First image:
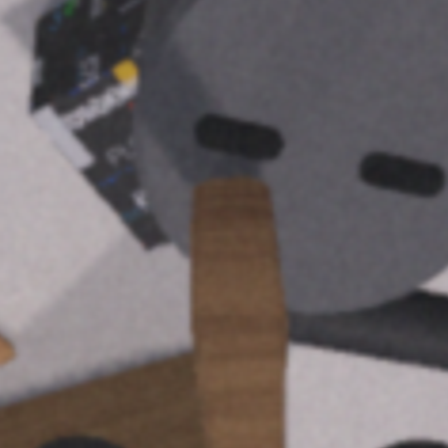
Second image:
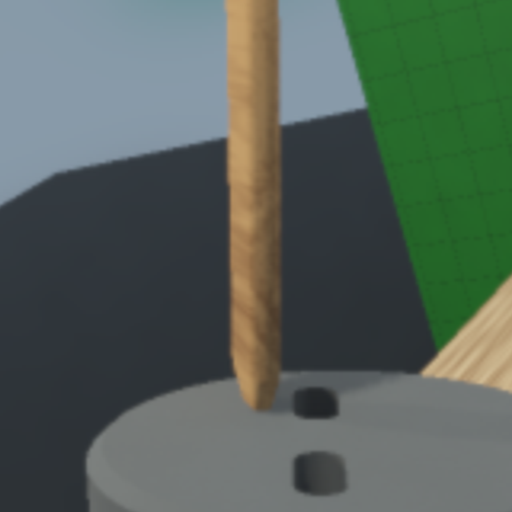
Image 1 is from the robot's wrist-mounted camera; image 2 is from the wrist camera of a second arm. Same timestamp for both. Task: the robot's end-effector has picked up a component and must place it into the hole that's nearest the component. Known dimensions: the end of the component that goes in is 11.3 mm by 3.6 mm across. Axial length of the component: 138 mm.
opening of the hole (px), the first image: (239, 137)
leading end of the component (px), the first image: (230, 184)
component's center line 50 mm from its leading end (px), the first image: (239, 326)
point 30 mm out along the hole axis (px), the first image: (245, 210)
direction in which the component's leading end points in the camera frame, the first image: [-0.01, -0.47, 0.88]
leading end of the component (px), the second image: (256, 402)
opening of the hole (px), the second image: (316, 402)
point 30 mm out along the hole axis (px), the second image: (318, 131)
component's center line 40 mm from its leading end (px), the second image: (252, 29)
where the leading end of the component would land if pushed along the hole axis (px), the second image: (256, 403)
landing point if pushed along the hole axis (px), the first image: (230, 184)
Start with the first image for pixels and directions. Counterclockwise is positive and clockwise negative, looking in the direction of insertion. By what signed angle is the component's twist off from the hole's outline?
+16°
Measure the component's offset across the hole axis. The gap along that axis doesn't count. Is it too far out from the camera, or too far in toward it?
Too far out from the camera, 6.7 mm.
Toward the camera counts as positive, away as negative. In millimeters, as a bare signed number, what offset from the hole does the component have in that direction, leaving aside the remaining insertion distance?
-6.7
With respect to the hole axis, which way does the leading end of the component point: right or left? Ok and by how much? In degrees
0°
